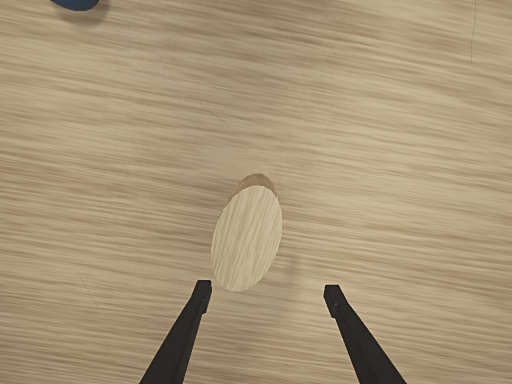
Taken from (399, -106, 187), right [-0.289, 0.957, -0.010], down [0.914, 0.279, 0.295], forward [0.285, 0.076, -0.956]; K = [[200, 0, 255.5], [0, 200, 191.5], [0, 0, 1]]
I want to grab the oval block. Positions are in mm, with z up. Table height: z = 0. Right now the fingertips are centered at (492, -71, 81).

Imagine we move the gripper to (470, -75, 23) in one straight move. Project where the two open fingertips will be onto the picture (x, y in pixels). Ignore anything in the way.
(227, 218) and (308, 221)

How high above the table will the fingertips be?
23 mm

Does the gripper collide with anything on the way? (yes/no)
yes

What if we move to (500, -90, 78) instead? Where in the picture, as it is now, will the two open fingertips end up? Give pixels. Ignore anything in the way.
(182, 285) and (291, 288)

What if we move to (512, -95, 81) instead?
(169, 301) and (278, 305)

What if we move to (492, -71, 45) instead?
(221, 254) and (310, 257)

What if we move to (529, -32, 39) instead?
(254, 294) and (333, 297)

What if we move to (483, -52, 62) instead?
(245, 264) and (344, 268)

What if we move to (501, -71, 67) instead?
(213, 282) and (313, 285)

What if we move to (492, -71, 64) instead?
(216, 269) and (316, 272)
